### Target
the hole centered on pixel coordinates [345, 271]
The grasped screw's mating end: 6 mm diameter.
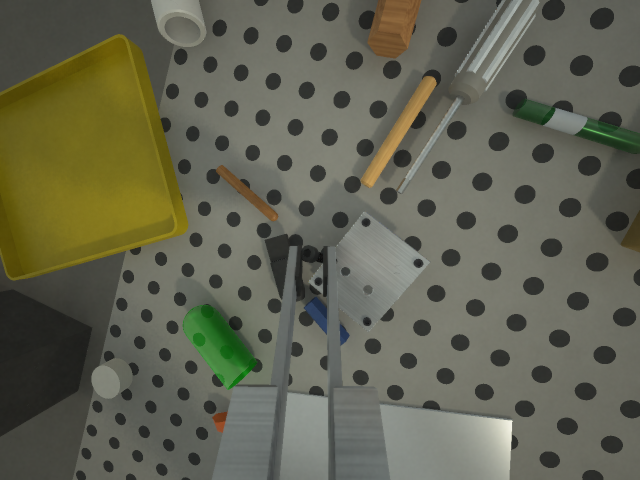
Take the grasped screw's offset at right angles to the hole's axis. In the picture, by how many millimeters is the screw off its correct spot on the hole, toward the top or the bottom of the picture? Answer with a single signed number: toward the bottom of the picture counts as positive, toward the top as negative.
-7.0 mm
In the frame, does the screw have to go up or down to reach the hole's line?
It has to go down in the frame.
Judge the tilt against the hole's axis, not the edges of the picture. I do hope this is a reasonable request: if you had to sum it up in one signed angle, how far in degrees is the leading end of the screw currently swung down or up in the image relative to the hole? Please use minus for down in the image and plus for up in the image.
-16°
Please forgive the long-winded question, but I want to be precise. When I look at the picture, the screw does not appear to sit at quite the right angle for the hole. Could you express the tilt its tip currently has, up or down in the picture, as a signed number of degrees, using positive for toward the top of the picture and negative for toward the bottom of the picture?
-16°
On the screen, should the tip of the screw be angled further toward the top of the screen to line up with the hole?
Yes
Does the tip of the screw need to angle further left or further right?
Further left
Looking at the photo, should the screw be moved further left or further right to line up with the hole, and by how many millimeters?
Further right, 7.5 mm
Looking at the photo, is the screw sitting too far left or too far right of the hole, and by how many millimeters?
Too far left, 7.5 mm
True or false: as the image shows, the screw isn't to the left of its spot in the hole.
False
